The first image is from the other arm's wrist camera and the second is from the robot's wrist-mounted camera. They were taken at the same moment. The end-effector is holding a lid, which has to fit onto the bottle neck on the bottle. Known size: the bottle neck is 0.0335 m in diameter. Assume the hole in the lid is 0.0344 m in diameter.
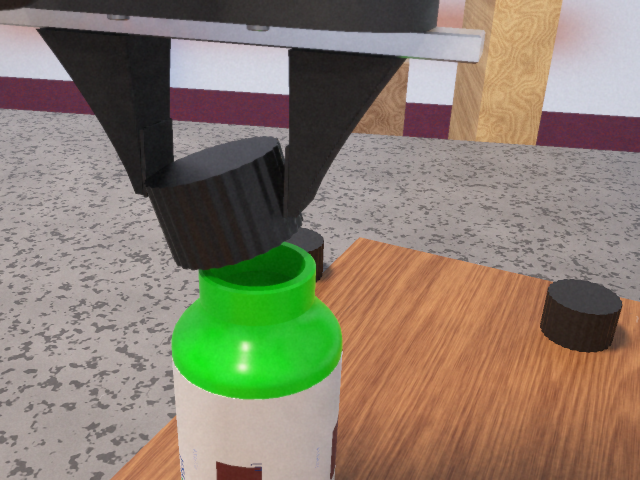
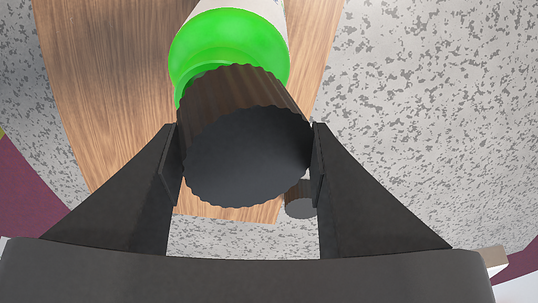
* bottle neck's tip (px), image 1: (257, 262)
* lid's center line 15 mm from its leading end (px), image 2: (244, 144)
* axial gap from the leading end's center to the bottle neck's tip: 7 mm
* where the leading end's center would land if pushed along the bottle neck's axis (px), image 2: (235, 103)
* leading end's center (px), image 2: (233, 115)

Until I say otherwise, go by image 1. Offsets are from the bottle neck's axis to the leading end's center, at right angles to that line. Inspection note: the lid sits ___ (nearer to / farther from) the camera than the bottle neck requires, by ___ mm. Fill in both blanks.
Farther from, 2 mm

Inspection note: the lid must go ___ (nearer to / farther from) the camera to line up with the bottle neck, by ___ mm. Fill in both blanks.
Nearer to, 2 mm
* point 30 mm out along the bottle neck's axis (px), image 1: (256, 162)
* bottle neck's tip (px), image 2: (219, 103)
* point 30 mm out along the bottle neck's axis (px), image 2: (206, 167)
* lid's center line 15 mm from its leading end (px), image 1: (221, 189)
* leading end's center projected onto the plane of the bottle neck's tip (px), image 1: (239, 259)

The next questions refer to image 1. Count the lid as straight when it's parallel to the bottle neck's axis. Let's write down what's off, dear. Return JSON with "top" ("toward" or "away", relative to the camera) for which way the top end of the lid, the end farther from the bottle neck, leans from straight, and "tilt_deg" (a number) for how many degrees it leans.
{"top": "away", "tilt_deg": 5}

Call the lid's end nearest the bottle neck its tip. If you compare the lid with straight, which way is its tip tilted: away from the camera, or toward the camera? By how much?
Toward the camera, 5 degrees

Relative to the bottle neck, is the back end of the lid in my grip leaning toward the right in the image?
No

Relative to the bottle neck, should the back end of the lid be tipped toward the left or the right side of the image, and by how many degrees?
Toward the right side, 17 degrees
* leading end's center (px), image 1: (239, 237)

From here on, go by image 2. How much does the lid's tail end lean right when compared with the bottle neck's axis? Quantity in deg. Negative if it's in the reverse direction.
17

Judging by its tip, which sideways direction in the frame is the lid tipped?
Left
